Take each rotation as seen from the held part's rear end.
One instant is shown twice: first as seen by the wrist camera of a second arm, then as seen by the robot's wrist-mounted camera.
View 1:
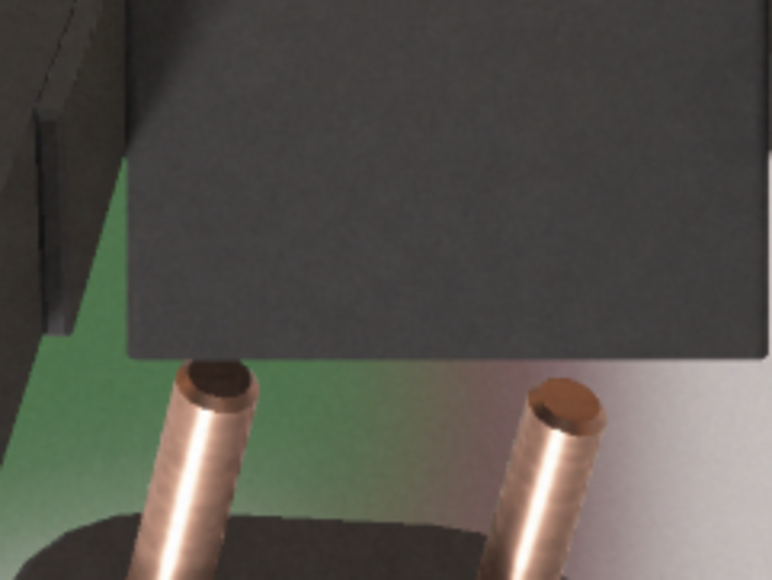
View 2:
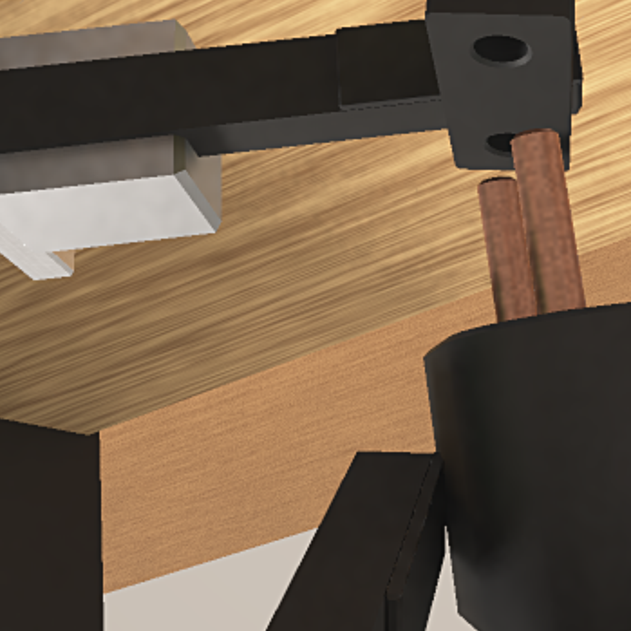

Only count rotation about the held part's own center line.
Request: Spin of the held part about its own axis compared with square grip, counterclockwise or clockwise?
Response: Clockwise
